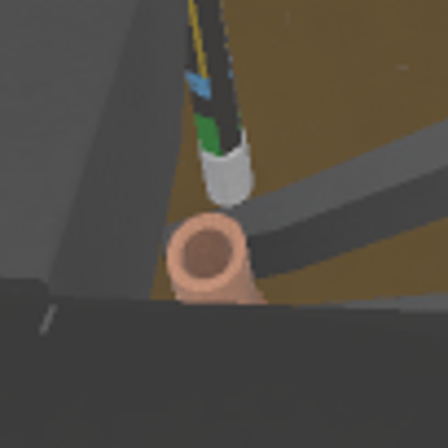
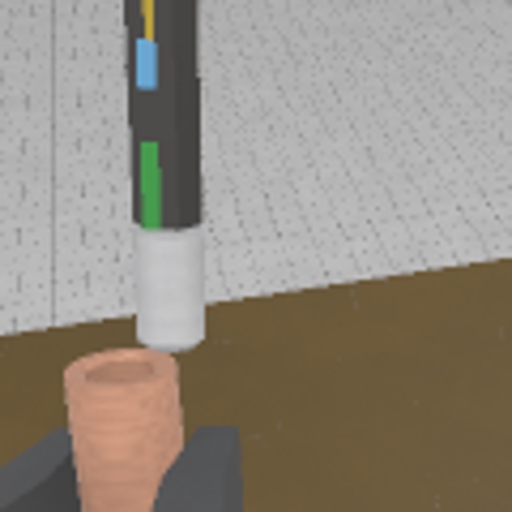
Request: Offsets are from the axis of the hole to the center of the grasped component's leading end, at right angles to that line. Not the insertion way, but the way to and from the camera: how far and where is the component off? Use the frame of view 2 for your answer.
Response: 7.0 mm too close to the camera

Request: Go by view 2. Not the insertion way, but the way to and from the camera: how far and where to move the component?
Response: 7.0 mm farther from the camera

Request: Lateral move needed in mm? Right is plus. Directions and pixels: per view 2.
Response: -6.5 mm

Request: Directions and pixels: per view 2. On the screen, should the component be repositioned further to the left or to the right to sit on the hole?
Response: It should be repositioned further to the left.

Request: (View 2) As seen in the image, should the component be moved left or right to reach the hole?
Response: Left

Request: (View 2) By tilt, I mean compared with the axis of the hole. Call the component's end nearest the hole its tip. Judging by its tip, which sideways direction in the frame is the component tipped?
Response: Left

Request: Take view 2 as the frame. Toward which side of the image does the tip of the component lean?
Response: Left
